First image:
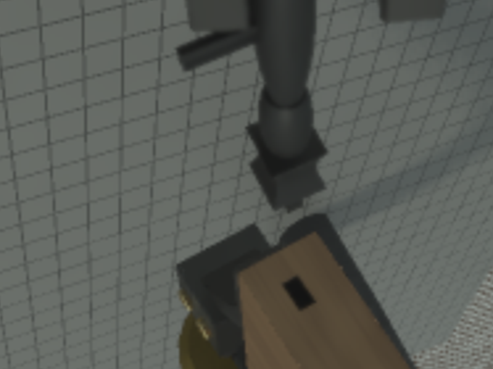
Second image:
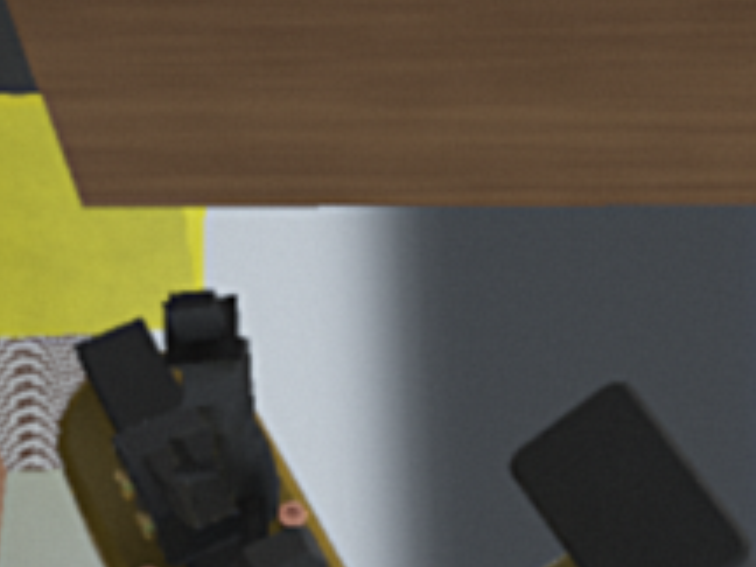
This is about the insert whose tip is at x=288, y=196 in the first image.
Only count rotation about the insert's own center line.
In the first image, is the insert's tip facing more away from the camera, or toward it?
away
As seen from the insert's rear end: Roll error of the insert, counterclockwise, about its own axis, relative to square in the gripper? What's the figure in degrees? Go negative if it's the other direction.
23
